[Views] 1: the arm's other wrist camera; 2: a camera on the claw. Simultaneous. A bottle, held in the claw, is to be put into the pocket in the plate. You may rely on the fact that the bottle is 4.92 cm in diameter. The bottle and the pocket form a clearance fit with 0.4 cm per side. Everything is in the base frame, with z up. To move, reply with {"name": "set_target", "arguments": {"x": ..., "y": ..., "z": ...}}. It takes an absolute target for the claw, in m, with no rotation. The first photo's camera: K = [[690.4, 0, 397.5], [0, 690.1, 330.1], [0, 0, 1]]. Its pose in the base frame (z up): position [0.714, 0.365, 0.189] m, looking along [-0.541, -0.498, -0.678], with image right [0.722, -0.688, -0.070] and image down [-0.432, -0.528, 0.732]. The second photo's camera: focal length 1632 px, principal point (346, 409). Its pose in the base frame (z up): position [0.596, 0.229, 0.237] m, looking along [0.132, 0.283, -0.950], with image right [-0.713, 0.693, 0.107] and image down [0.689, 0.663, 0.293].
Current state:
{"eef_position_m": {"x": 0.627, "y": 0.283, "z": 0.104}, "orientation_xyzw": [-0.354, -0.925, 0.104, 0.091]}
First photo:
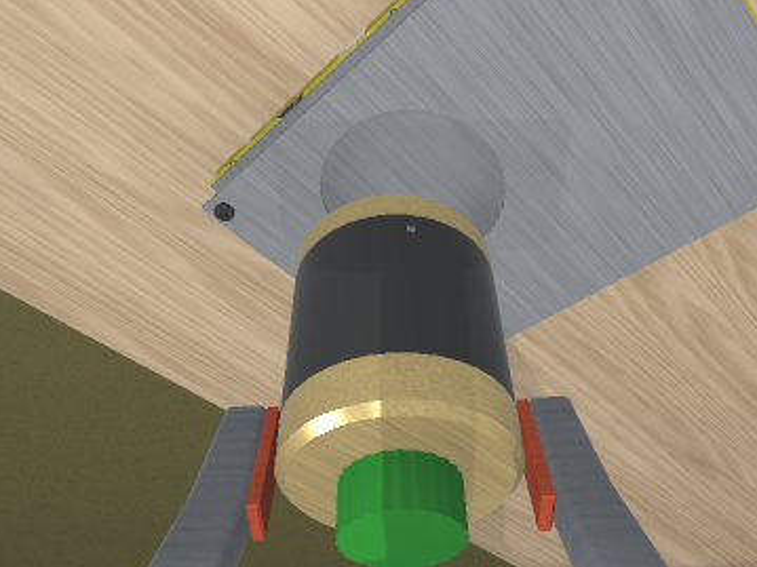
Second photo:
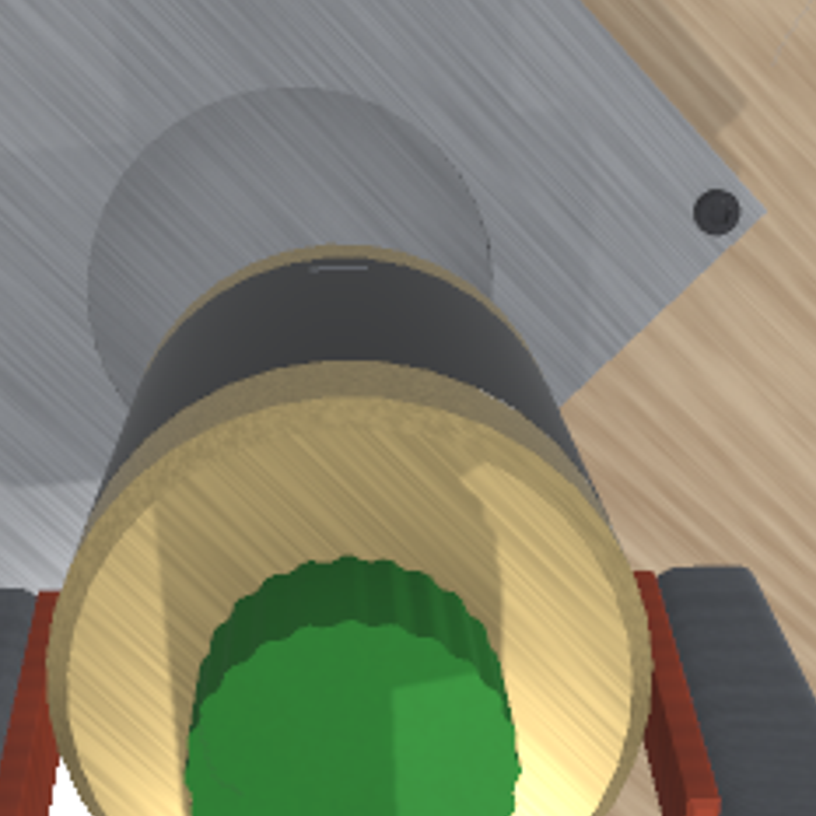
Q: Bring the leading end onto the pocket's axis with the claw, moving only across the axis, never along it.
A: {"name": "set_target", "arguments": {"x": 0.623, "y": 0.275, "z": 0.104}}
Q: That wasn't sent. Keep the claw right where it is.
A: {"name": "set_target", "arguments": {"x": 0.627, "y": 0.283, "z": 0.104}}
